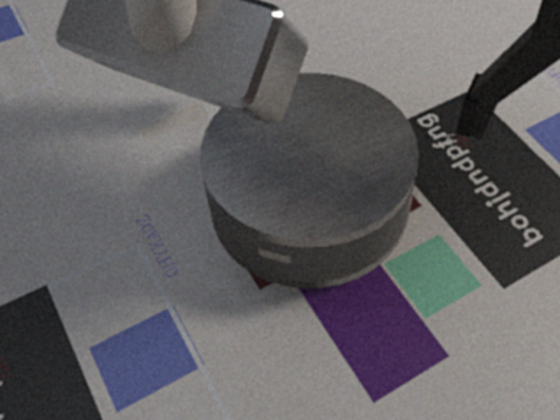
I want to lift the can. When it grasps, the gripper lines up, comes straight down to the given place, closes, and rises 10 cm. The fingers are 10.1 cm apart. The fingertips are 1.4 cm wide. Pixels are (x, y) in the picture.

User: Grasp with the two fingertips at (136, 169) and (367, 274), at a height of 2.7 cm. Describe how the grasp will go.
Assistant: A finger catches its edge, and pushes it aside.
